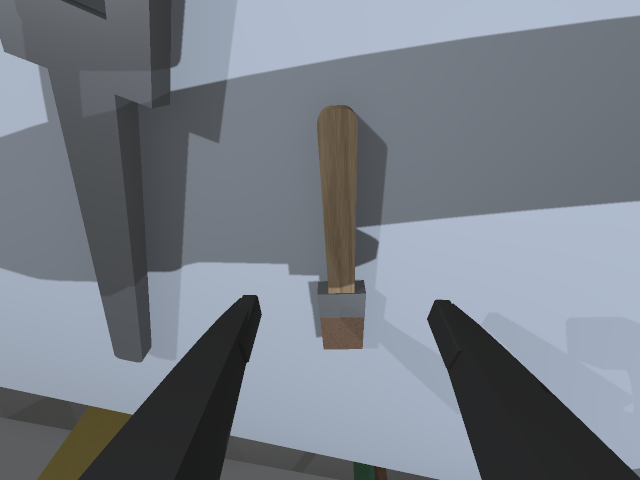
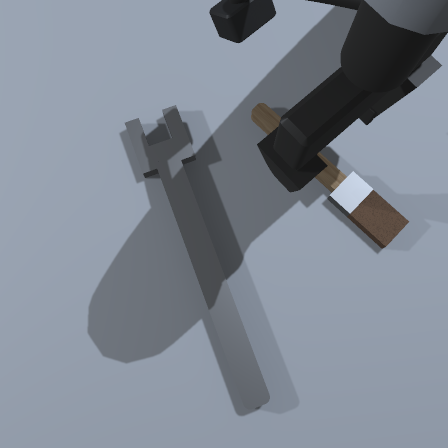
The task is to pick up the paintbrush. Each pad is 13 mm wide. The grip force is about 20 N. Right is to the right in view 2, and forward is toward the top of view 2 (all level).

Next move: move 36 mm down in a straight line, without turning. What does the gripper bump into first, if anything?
Nothing
